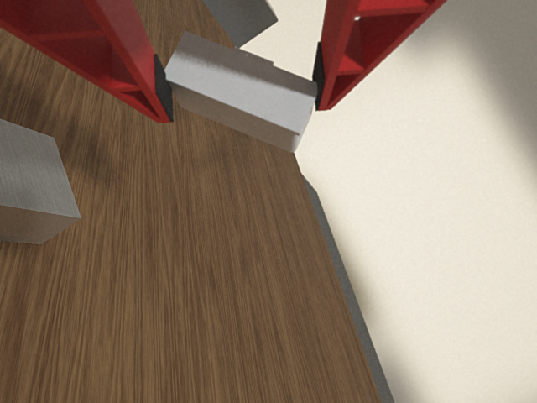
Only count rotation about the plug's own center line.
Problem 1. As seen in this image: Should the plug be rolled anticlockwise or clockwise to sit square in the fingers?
Anticlockwise

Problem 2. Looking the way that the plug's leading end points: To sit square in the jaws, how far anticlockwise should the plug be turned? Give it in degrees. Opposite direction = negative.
28
